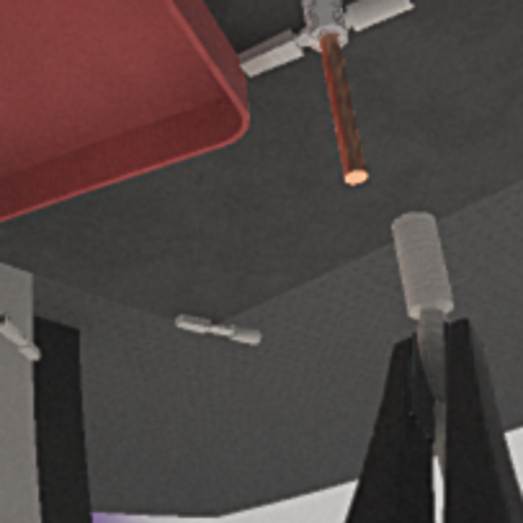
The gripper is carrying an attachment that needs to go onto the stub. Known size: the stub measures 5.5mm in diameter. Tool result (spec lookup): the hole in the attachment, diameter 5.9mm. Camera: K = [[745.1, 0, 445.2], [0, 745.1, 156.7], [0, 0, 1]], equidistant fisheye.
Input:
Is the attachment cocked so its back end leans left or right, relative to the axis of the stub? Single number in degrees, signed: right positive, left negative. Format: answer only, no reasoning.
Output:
-2

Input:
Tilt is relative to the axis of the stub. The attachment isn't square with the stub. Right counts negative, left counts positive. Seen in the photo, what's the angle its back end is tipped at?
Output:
2°

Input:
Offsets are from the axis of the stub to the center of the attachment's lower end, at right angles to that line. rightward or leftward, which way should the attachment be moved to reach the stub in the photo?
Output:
leftward

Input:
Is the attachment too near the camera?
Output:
No

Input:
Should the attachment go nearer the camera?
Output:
Yes

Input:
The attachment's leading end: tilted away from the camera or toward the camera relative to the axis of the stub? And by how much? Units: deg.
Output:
Away, 2°

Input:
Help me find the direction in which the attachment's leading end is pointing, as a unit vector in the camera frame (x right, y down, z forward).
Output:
[-0.20, -0.81, 0.56]

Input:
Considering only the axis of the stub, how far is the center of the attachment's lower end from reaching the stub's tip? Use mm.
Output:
14 mm

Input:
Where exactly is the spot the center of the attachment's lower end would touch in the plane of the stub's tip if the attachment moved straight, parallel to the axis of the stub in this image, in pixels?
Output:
[401, 174]

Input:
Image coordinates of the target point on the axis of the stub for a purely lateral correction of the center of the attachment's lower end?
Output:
[366, 226]

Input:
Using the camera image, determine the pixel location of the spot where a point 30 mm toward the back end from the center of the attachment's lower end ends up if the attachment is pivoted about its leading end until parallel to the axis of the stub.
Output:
[442, 340]
